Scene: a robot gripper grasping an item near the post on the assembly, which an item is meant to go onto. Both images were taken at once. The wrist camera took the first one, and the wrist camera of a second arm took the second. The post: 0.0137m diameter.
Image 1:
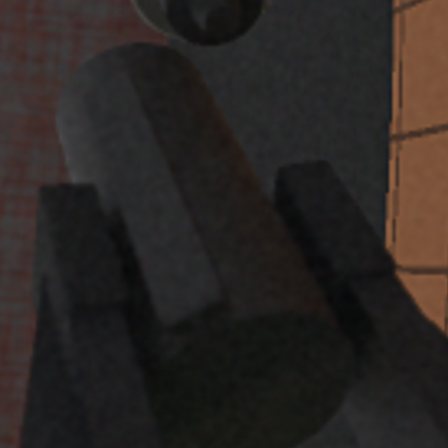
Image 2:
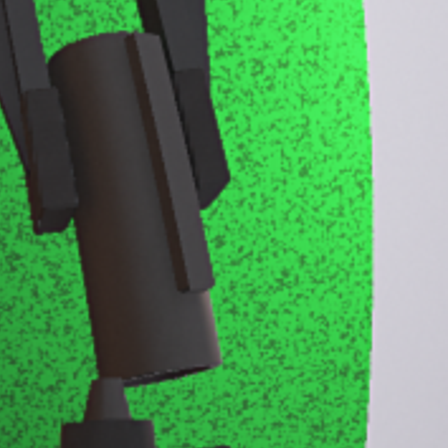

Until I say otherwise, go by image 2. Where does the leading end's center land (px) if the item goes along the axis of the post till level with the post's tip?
(161, 386)
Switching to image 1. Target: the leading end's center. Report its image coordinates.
(131, 108)
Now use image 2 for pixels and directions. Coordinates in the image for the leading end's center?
(161, 377)
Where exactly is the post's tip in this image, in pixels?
(106, 379)
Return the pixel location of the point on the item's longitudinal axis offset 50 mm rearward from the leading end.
(104, 76)
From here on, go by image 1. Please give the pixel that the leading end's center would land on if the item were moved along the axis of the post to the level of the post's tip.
(130, 103)
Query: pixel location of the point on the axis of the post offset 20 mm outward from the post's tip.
(247, 101)
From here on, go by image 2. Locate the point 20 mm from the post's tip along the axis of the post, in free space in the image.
(101, 240)
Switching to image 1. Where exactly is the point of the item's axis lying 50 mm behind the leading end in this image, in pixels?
(239, 369)
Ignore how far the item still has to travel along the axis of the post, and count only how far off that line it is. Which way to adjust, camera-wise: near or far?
Near.
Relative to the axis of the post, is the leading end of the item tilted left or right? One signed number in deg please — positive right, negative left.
-7.2
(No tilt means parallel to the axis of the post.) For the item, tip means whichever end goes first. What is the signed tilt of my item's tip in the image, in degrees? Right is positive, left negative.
-7.2°
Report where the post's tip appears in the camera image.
(221, 22)
